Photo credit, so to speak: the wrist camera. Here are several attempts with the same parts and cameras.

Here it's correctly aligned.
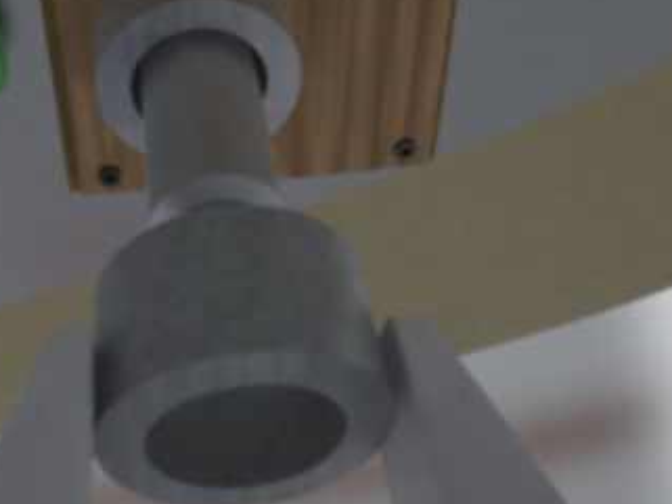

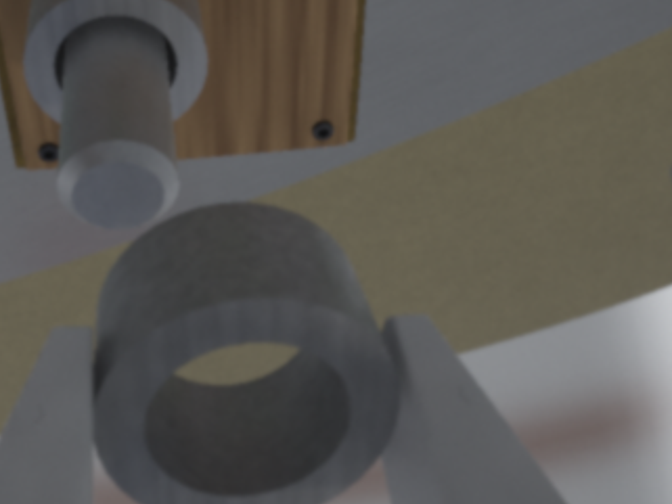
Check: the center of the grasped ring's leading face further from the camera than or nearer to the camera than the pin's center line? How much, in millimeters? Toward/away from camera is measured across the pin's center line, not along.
nearer, 3.6 mm
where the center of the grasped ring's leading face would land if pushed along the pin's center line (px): (209,169)
